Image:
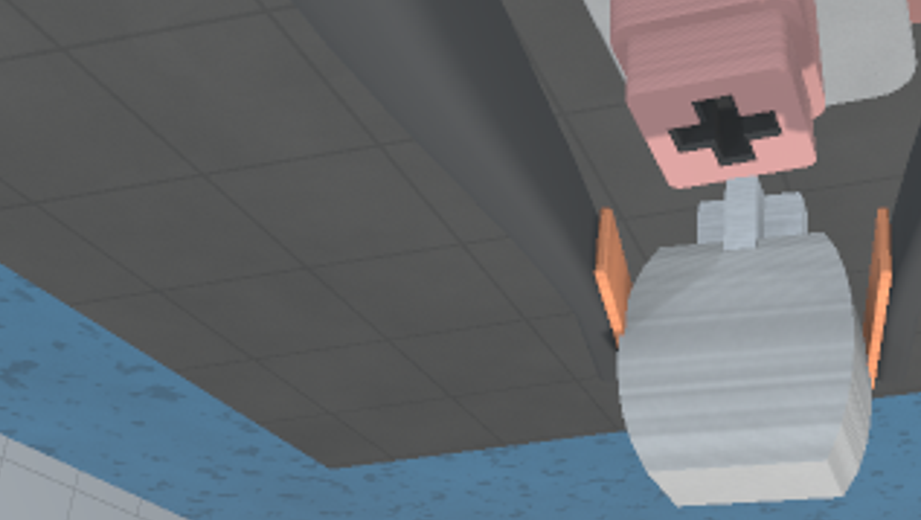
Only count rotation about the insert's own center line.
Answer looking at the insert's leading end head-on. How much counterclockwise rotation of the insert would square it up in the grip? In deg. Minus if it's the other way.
10
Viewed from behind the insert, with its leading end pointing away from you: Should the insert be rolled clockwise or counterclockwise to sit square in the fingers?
clockwise
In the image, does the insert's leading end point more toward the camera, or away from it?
away
